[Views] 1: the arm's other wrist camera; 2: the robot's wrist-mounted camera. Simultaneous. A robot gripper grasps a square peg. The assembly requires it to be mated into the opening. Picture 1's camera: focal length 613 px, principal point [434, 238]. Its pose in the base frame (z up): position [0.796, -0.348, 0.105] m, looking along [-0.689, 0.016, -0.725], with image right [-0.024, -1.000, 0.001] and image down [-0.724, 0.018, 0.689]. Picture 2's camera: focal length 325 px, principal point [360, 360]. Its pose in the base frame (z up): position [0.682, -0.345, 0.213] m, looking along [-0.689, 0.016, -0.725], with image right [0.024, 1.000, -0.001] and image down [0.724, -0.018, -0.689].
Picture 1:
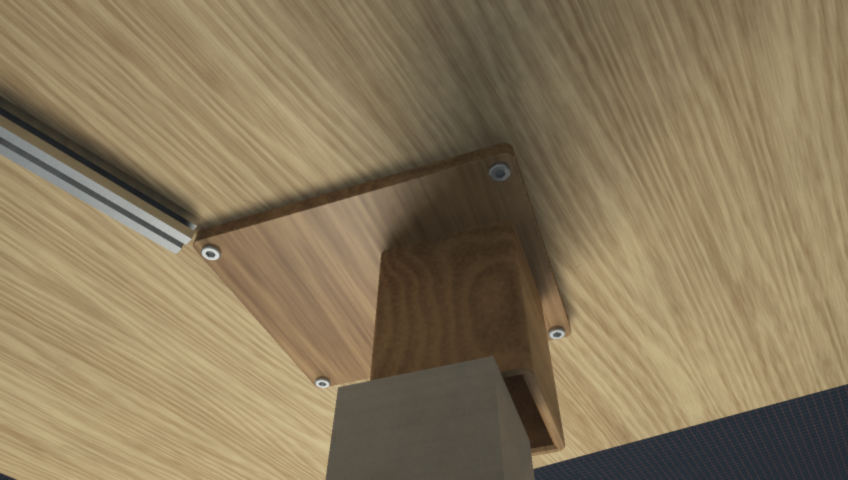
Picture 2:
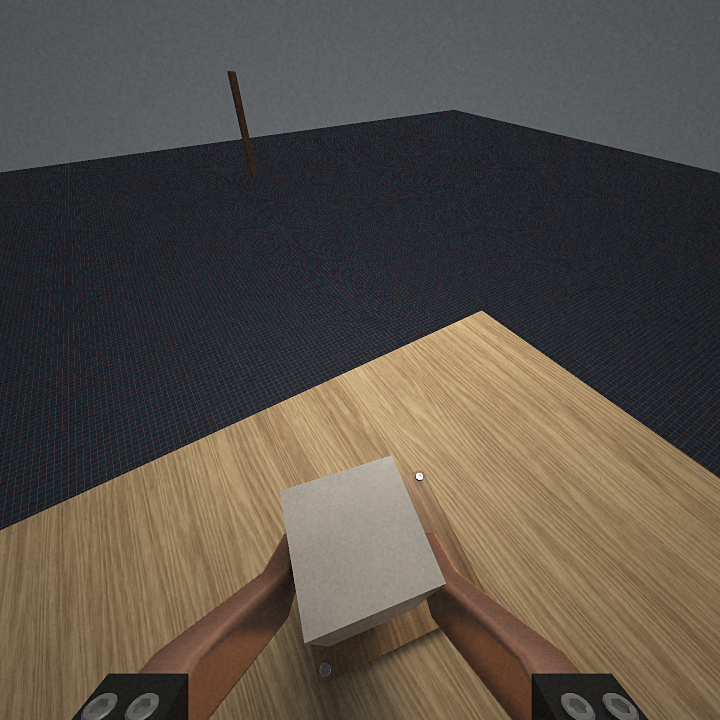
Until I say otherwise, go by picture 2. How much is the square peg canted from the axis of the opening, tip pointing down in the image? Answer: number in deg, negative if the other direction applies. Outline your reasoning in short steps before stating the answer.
Tip at [357, 578]
50 mm back along its center line: [356, 557]
If it were straight, that would be at [356, 552]
The difference has a component of 4.5 px down in the image
At about 2.93 px/mm, that's 4.5 / 2.93 = 1.5 mm
Its back end leans asin(1.5 / 50) = 2° that way, so its tip points up in the image
Answer: -2

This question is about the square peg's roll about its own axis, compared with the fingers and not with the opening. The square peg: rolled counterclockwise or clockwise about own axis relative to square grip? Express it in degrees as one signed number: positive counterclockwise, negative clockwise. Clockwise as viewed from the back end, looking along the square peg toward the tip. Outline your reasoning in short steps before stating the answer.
Across its tip, its midline runs from [318, 594] to [394, 564]
Square in the fingers, that would run from [317, 578] to [397, 578]
So it's rolled about 18° counterclockwise
Answer: +18

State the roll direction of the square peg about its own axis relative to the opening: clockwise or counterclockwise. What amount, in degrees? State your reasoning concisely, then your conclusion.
Across its tip, its midline runs from [318, 594] to [394, 564]
Matched to the opening, that would run from [318, 595] to [394, 563]
So it's rolled about 1° clockwise
Answer: Clockwise, 1°

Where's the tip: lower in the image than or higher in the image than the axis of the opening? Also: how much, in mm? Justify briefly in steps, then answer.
Tip at [357, 578], opening at [340, 545]
Gap along the axis ≈ 5.8 mm
Pushed straight in, it lands at [357, 581]
Its miss has a component of 35.9 px down in the image
Scale that way ≈ 2.17 px/mm
Offset = 35.9 / 2.17 = 16.5 mm
Answer: Lower, 16.5 mm
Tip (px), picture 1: [438, 415]
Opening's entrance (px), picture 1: [471, 427]
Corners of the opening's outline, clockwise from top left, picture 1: [379, 404], [522, 376], [554, 447], [429, 468]
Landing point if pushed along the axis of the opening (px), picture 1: [438, 396]

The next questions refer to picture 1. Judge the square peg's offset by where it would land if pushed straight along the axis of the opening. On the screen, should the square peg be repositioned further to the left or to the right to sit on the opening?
It should be repositioned further to the right.

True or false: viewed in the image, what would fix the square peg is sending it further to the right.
True
